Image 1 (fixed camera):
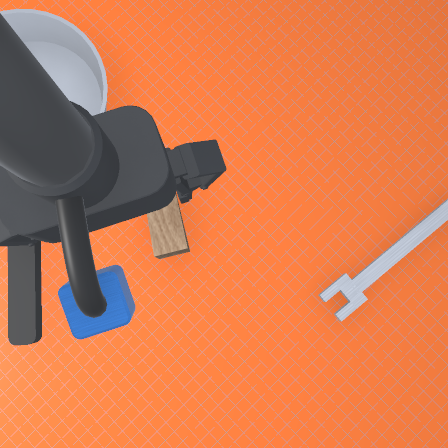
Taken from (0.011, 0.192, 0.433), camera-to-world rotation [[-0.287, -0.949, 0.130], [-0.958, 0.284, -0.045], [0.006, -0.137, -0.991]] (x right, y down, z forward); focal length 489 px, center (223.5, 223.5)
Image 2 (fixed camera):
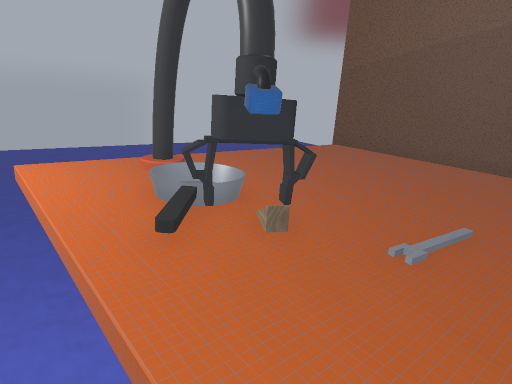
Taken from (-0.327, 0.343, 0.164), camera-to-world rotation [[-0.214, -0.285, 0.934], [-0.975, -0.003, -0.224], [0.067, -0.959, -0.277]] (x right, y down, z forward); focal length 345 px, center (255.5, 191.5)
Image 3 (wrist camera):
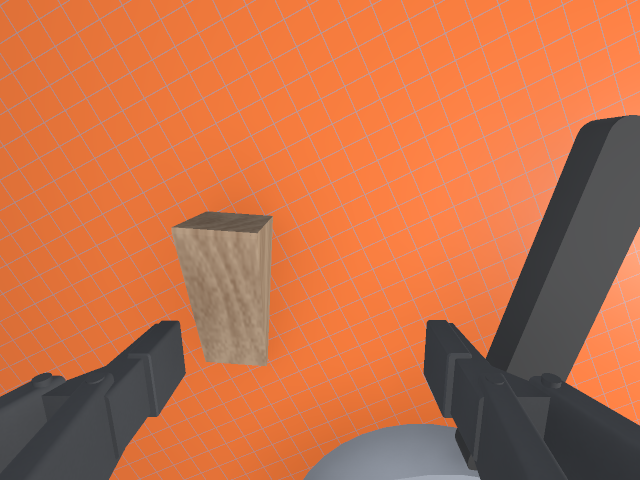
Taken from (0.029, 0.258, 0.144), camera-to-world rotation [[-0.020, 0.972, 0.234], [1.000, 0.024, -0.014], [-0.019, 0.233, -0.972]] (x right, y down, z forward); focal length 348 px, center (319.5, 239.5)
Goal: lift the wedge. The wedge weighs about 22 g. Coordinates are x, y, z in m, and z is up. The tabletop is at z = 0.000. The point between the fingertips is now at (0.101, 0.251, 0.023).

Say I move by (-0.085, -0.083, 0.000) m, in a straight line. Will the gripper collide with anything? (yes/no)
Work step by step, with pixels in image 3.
Path of the gripper's tip: (303, 347) to (58, 113)
Height above the table: 0.023 m to 0.023 m
Nothing is in the way.
Answer: no

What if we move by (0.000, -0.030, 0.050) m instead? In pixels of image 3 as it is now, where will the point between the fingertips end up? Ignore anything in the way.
(169, 450)

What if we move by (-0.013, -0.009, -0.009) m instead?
(282, 307)
